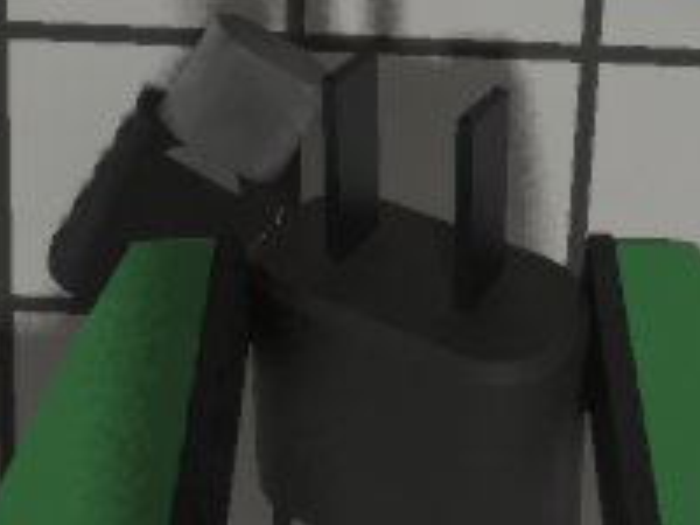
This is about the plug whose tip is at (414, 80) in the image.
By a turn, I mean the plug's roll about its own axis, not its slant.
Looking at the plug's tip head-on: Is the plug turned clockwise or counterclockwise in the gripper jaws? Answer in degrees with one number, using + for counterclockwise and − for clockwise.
-31
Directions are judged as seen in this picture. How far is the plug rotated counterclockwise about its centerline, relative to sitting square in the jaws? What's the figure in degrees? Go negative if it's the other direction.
-31
